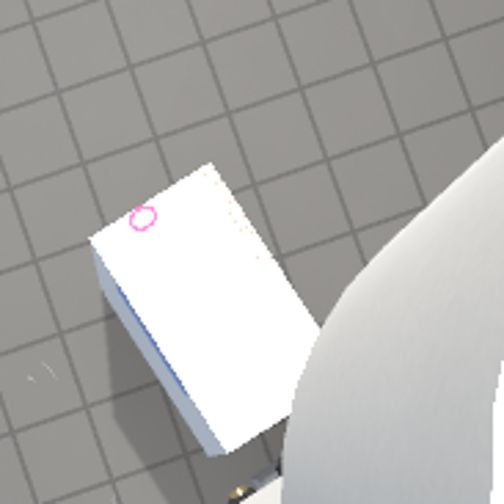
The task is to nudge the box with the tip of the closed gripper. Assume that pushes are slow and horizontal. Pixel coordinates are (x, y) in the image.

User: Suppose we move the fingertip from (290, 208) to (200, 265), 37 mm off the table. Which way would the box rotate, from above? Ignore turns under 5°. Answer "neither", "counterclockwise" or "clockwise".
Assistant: counterclockwise
